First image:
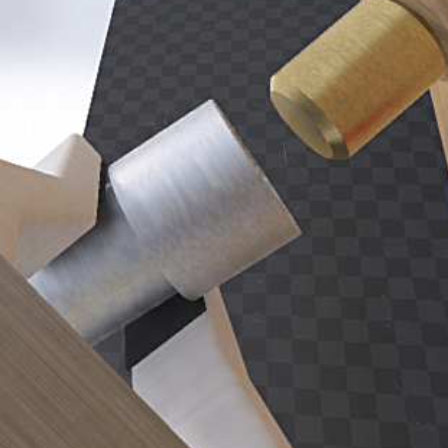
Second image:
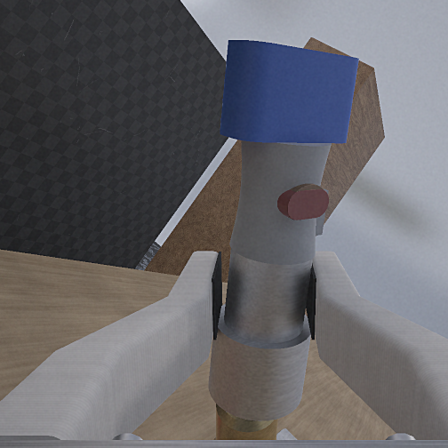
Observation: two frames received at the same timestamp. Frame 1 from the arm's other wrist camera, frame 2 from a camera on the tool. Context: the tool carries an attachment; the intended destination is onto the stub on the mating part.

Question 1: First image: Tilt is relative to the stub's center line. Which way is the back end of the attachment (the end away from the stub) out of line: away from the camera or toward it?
Away from the camera
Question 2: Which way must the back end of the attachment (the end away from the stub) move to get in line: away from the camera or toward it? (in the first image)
Toward it
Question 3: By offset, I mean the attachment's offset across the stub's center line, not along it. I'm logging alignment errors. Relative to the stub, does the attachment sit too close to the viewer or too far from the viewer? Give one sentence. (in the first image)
It sits too close to the viewer.
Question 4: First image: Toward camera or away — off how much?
6.3 mm toward the camera.
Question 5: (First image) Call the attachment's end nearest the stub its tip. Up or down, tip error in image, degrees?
Down 8°
